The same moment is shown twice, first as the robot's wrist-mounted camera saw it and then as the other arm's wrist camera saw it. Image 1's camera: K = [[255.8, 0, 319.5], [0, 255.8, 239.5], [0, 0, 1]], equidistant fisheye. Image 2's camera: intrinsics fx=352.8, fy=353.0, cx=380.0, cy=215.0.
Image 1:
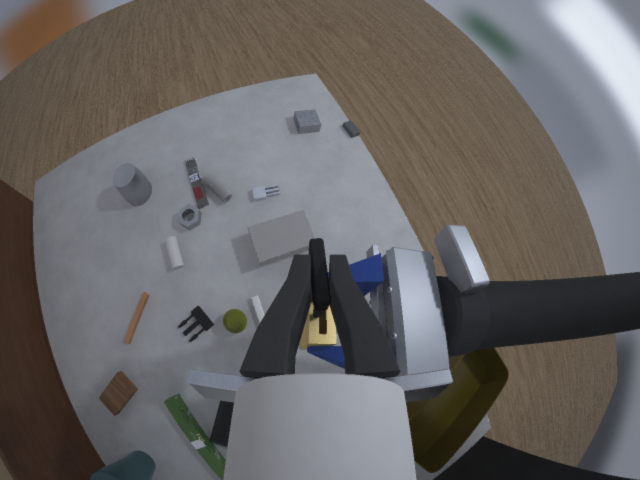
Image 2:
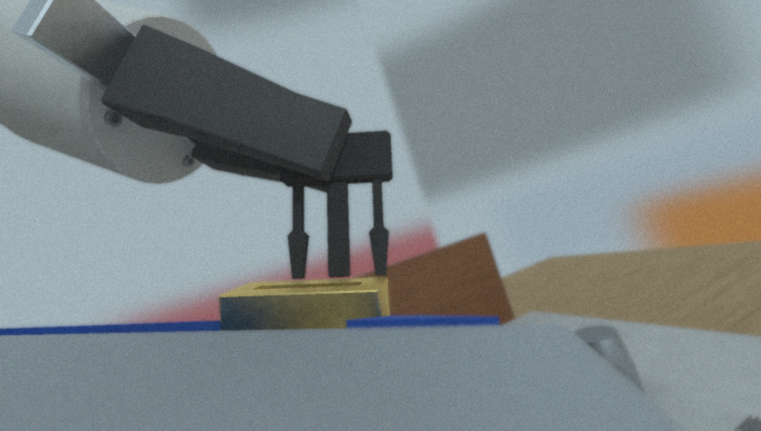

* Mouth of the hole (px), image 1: (322, 309)
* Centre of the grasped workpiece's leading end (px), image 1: (314, 296)
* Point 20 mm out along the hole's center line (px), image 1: (332, 301)
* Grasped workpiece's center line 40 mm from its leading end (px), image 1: (319, 272)
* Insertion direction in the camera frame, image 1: [-0.25, 0.49, 0.83]
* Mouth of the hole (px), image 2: (307, 285)
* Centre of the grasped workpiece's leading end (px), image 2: (339, 277)
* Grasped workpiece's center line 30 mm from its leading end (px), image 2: (337, 180)
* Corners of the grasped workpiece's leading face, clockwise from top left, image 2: (291, 279), (295, 279), (386, 275), (385, 275)
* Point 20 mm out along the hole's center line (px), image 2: (302, 216)
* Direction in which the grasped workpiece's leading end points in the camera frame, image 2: [0.04, 0.99, -0.17]
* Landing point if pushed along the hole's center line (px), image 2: (339, 280)
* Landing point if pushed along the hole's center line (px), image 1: (314, 297)
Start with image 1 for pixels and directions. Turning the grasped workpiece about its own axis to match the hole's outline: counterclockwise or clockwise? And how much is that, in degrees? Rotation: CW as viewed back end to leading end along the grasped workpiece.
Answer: Clockwise, 6.0°
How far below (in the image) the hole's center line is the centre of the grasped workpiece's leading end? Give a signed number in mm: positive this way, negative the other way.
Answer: -8.2
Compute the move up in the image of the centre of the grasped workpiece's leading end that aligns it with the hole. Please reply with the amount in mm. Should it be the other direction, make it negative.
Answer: -8.2
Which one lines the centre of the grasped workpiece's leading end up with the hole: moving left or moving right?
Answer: Right
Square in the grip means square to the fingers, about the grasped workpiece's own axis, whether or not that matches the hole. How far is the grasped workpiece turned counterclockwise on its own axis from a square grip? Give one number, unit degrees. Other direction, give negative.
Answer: 6.0
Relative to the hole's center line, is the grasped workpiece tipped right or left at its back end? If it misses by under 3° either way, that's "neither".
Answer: Left
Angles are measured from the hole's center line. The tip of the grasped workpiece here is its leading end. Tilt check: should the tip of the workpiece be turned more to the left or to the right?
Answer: left
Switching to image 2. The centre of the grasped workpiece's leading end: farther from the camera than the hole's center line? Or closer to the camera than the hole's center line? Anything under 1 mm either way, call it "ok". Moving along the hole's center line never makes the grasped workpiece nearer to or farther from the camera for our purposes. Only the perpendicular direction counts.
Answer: Farther
